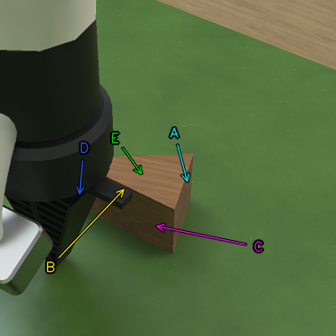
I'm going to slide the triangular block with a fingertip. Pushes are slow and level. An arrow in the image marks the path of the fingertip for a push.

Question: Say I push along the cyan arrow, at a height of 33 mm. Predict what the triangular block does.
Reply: It slides, and turns clockwise by about 30° (seen from above).
